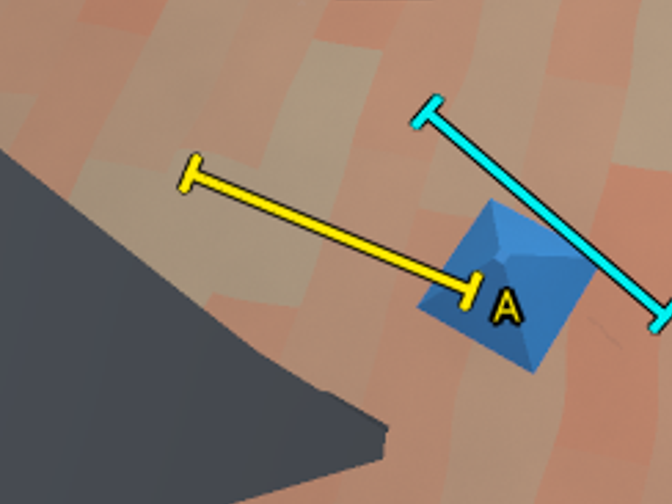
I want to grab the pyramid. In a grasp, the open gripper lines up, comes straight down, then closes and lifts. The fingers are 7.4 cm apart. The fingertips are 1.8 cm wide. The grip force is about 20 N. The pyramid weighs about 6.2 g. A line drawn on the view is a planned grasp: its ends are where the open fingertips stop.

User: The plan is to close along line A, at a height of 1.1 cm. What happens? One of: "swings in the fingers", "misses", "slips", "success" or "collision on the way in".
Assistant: collision on the way in
